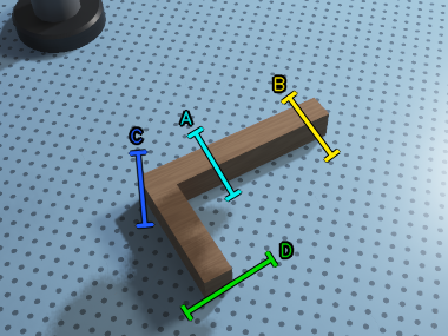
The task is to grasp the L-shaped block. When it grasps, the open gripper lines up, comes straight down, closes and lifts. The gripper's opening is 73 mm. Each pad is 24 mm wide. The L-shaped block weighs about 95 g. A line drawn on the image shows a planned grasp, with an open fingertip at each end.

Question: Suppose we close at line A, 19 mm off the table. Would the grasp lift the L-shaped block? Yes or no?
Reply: Yes
